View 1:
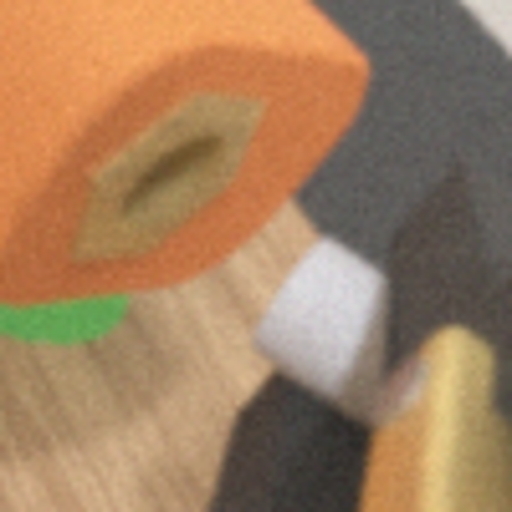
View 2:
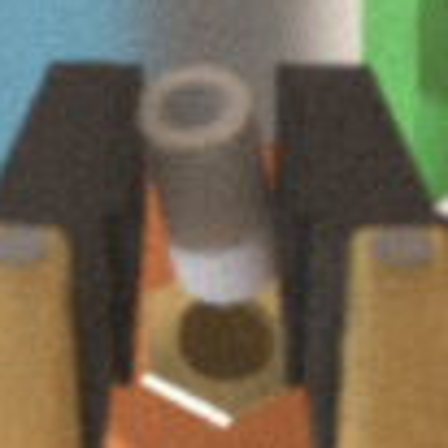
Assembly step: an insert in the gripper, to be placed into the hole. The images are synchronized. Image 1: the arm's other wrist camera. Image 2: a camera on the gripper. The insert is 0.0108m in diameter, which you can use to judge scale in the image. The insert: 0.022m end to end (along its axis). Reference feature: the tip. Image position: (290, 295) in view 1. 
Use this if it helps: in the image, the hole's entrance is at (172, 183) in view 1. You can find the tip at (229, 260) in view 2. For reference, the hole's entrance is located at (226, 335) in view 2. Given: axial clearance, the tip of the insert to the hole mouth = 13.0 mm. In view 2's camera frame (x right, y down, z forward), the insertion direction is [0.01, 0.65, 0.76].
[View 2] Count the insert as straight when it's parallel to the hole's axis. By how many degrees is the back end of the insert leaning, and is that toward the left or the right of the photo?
10°, toward the left.
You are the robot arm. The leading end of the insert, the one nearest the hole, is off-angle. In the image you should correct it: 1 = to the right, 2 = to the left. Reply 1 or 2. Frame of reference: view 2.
2
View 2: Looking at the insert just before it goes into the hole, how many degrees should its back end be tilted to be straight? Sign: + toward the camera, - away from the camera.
+12°
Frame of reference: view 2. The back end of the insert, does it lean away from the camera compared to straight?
Yes
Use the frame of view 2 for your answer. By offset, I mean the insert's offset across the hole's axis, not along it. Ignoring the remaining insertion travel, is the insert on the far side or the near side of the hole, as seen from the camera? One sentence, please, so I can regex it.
It is on the far side.
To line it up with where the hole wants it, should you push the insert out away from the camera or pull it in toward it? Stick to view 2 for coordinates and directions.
Pull in
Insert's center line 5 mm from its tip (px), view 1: (342, 329)
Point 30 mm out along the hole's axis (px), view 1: (422, 454)
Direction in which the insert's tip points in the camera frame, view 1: [-0.83, -0.54, 0.13]
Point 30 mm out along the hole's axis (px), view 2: (231, 197)
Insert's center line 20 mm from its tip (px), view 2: (195, 119)
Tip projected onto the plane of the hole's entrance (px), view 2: (227, 314)
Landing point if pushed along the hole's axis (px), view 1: (187, 183)
